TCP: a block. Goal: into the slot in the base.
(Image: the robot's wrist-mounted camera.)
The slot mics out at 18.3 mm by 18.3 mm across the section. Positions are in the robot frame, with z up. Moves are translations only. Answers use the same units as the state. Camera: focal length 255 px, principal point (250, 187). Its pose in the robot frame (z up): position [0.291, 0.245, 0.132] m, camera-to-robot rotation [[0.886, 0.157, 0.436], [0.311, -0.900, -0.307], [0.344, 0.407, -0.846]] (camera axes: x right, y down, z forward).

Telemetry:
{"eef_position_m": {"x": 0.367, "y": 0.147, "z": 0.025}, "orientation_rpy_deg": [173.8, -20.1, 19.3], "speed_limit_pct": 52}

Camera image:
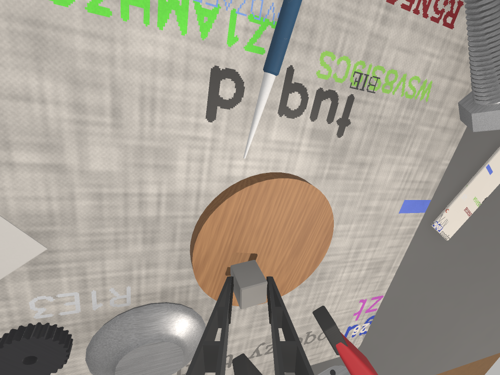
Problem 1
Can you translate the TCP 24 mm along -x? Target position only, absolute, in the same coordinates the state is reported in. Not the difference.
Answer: {"x": 0.343, "y": 0.147, "z": 0.025}

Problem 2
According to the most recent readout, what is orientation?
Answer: [173.8, -20.1, 19.3]

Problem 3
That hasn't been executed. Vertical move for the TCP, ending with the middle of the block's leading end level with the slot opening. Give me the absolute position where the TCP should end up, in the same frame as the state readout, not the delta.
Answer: {"x": 0.367, "y": 0.147, "z": 0.021}
